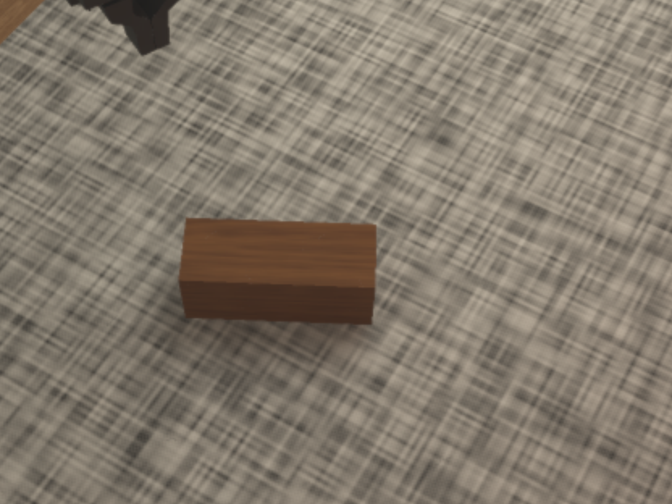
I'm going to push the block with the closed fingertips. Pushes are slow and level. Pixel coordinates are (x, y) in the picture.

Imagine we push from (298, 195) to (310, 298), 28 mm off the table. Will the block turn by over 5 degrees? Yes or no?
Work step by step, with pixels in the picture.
In the picture, it goes mostly down.
The center of mass is at (279, 271).
The push's line passes right of the center of mass.
Pushing down, right of the center of mass, turns it clockwise.
Answer: Yes
